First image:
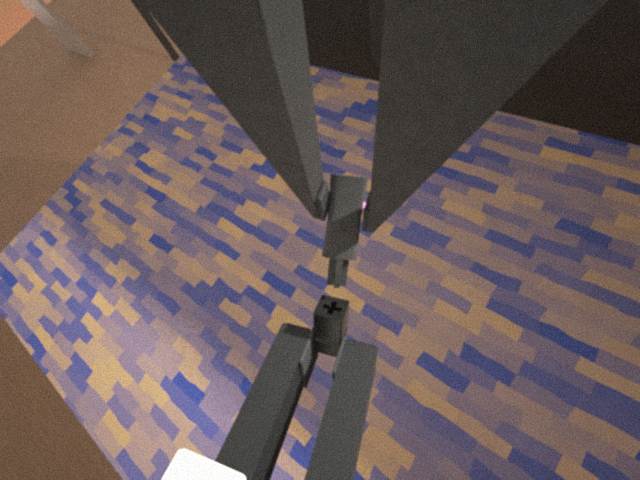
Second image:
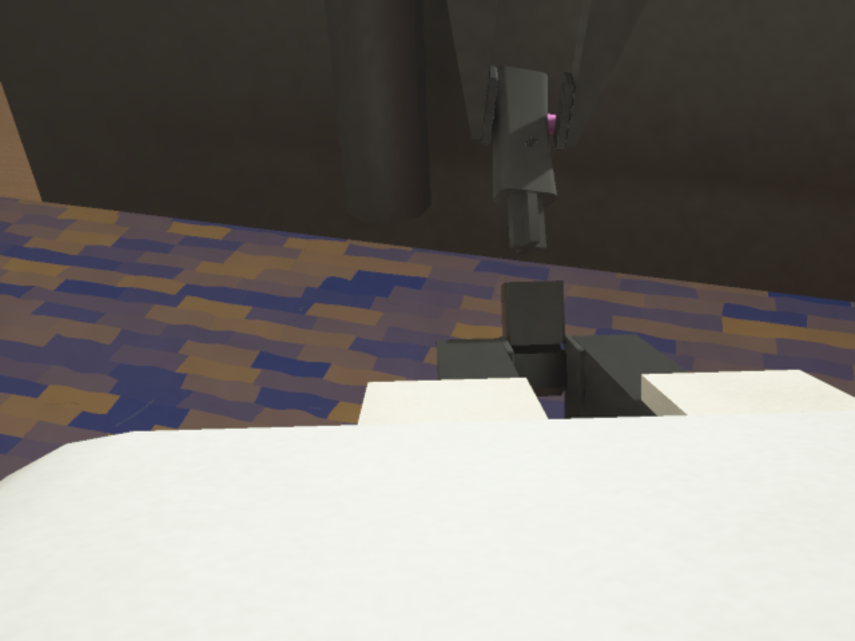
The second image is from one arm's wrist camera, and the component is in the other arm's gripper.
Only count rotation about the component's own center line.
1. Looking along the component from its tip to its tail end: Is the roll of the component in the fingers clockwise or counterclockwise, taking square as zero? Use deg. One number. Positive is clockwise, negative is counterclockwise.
16
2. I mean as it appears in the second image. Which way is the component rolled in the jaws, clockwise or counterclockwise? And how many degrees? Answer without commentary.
Clockwise, 16 degrees
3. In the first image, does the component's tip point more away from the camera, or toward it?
Away
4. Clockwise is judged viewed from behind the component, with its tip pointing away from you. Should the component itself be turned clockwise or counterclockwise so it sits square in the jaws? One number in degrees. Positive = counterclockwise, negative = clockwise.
-16
